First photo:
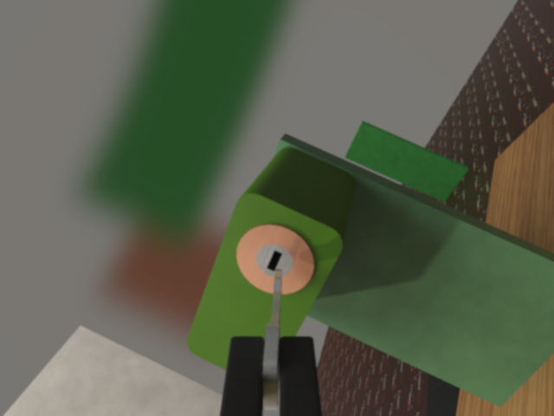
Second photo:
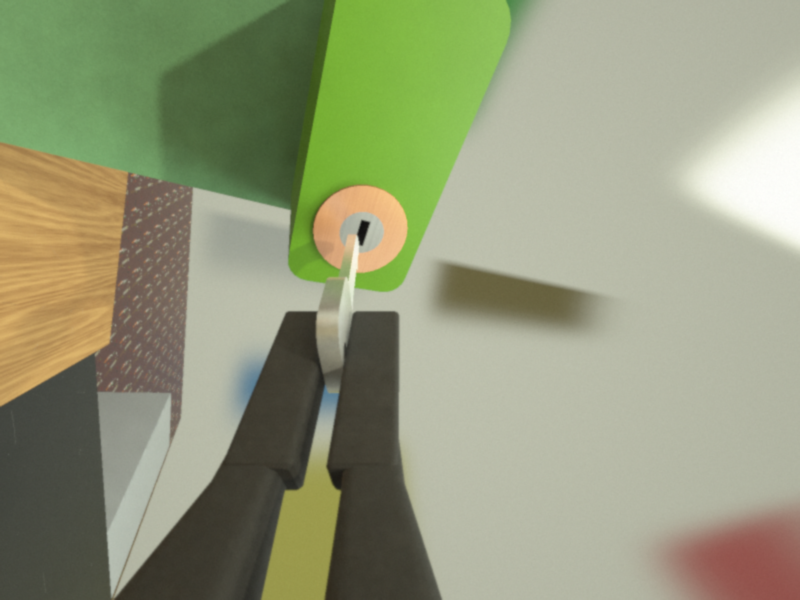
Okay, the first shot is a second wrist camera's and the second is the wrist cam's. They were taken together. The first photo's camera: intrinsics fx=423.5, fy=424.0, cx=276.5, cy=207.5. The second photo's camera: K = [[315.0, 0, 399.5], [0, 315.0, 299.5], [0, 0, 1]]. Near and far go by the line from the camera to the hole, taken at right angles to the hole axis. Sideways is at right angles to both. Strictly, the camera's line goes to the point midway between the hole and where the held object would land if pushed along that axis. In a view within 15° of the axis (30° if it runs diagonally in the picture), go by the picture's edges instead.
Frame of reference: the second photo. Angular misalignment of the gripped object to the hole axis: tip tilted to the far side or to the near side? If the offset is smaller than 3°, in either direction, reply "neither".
far side

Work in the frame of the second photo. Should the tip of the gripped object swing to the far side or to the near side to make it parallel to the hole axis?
near side

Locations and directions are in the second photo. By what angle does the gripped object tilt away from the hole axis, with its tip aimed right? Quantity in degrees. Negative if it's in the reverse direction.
10

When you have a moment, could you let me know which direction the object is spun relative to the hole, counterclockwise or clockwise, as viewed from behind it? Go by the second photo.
Counterclockwise

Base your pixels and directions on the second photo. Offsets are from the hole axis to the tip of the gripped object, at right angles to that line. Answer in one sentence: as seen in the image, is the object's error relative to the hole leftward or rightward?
Its error is leftward.

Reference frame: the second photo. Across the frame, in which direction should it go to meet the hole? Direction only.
right

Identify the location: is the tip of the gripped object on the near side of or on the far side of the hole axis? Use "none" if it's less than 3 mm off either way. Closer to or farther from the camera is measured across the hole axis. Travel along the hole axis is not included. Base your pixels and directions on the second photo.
none

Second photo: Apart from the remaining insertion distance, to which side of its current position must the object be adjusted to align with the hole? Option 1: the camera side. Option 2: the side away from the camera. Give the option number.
2
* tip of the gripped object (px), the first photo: (278, 272)
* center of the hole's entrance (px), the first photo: (274, 260)
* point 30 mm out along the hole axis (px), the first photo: (249, 311)
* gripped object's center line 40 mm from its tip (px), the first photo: (272, 363)
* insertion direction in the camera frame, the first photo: [0.24, -0.40, 0.88]
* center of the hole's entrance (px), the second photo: (362, 233)
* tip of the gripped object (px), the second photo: (354, 243)
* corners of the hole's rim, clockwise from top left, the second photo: (361, 219), (370, 221), (362, 246), (353, 244)
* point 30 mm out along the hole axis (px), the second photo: (381, 289)
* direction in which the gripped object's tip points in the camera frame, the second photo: [-0.05, -0.57, 0.82]
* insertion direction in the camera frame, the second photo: [-0.24, -0.61, 0.75]
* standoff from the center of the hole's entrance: 6.3 mm
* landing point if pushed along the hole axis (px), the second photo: (351, 233)
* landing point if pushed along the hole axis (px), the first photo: (283, 262)
